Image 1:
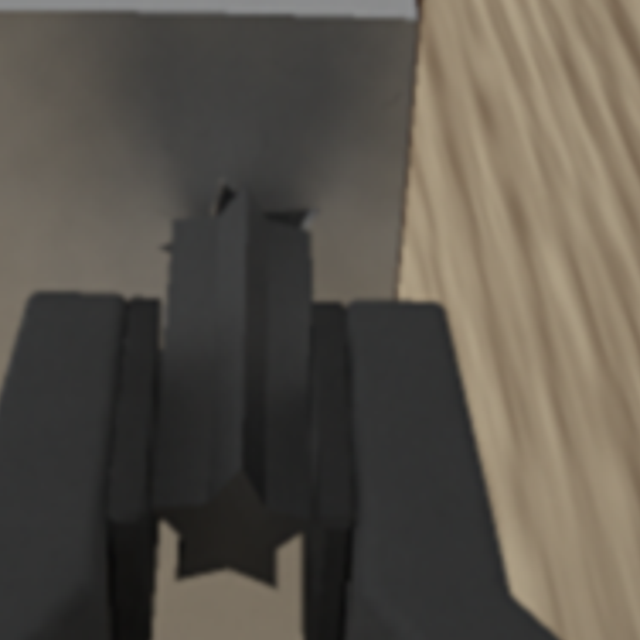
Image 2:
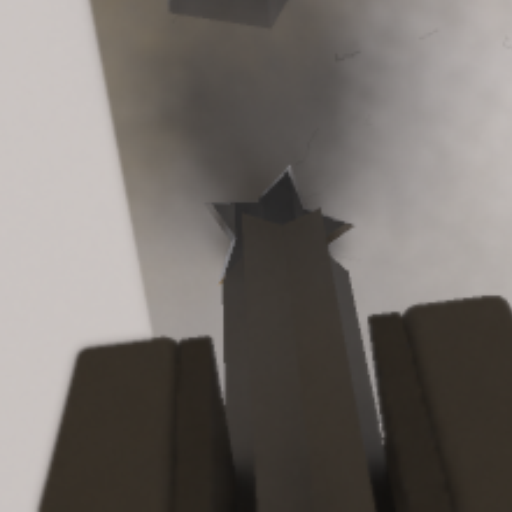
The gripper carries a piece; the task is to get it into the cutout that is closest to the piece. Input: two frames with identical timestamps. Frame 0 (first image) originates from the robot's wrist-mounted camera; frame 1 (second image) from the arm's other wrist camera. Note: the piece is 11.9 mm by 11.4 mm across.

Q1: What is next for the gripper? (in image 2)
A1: Turn the piece 22° counterclockwise, as seen from its back end. Shift the piece 1 mm left and 1 mm to the near side. Then push it straight in.

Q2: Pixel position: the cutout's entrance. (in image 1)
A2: (246, 249)

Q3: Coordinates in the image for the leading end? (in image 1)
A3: (240, 244)

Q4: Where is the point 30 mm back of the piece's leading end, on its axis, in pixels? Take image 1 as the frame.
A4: (234, 477)

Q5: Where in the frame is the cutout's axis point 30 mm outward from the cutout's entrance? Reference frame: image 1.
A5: (242, 480)

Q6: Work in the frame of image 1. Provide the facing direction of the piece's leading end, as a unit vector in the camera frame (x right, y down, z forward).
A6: [0.05, -0.61, 0.79]

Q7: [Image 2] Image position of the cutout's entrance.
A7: (275, 236)

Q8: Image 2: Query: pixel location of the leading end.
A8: (284, 257)

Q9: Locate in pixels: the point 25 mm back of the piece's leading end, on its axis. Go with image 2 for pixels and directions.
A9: (311, 498)

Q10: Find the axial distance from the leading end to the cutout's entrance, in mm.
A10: 1 mm

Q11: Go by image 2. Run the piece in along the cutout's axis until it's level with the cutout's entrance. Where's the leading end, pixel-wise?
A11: (283, 248)

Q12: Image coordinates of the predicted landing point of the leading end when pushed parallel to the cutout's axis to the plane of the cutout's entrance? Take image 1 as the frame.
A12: (240, 235)

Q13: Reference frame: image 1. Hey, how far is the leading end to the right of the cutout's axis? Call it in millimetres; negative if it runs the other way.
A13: -1
